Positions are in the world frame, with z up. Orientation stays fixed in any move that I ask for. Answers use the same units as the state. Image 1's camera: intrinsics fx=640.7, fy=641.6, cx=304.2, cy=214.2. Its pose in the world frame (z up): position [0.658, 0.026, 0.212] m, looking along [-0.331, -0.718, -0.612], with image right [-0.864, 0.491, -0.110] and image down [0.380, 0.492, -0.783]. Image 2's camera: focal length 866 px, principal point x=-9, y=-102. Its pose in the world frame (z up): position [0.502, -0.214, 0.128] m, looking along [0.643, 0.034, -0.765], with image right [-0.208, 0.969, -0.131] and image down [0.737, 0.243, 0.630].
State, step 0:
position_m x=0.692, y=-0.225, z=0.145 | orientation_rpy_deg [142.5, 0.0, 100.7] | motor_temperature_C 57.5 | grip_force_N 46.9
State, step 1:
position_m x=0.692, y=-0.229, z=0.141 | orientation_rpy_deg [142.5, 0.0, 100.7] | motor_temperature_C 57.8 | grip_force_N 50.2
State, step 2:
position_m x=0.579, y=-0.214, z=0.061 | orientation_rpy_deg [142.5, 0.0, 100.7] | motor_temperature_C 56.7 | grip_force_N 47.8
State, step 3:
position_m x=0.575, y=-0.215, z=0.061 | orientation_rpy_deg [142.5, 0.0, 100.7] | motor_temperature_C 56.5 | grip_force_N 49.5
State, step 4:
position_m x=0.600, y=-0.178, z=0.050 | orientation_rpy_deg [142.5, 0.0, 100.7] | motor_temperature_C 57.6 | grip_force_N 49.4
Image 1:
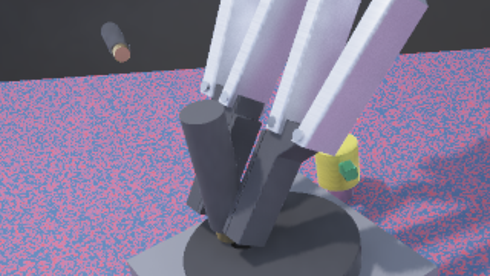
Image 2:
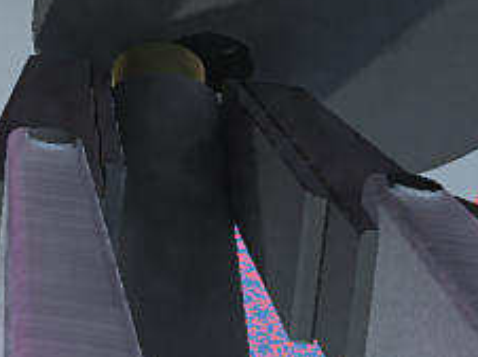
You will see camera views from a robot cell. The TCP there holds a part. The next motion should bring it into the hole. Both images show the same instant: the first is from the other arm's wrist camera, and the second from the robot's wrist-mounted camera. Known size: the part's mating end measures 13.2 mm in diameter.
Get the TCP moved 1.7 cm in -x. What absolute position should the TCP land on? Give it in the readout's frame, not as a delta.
x=0.583, y=-0.178, z=0.050
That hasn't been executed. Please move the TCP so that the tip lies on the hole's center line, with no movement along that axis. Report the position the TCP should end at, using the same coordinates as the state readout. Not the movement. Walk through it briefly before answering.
Now at x=0.600, y=-0.178, z=0.050
Move by x=-0.003, y=0.006, z=0.000
x: 0.600 - 0.003 = 0.597
y: -0.178 + 0.006 = -0.172
z: 0.050 + 0.000 = 0.050
Answer: x=0.597, y=-0.172, z=0.050
